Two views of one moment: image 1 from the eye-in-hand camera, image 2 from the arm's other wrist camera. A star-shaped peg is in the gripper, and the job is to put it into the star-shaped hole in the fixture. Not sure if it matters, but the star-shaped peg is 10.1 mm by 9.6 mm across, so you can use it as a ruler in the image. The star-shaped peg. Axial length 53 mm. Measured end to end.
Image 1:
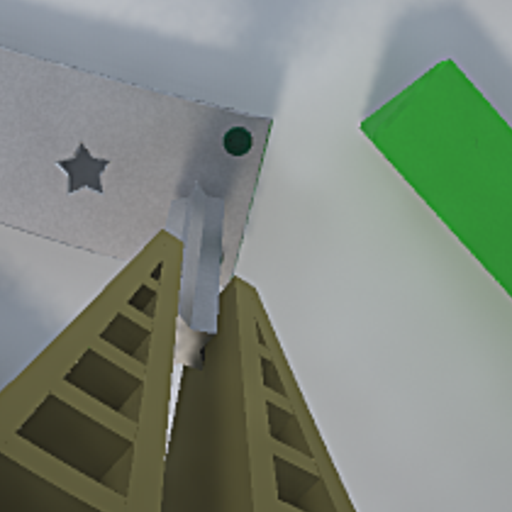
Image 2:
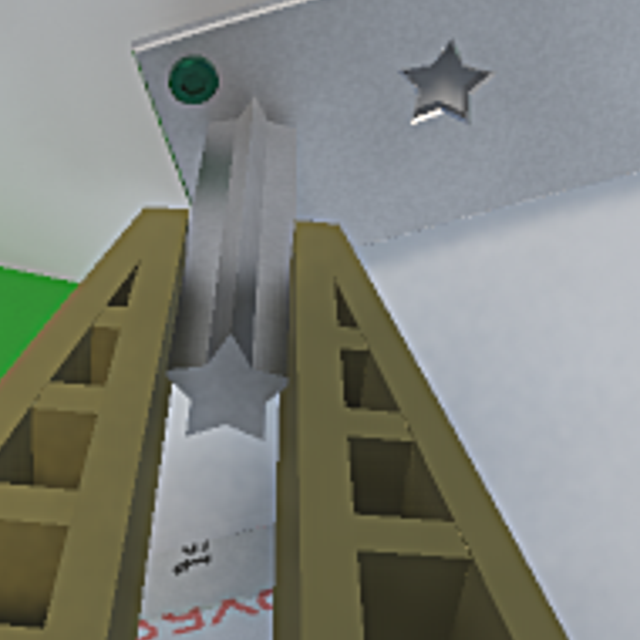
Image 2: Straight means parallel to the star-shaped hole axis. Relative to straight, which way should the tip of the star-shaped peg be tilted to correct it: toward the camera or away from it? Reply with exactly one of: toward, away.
toward
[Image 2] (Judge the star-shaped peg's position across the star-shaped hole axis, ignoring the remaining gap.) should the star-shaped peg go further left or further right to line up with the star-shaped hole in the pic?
further right
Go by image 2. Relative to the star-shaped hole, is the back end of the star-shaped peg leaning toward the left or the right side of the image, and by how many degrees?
Toward the left side, 4 degrees
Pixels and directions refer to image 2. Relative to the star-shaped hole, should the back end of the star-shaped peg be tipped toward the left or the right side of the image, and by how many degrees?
Toward the right side, 4 degrees
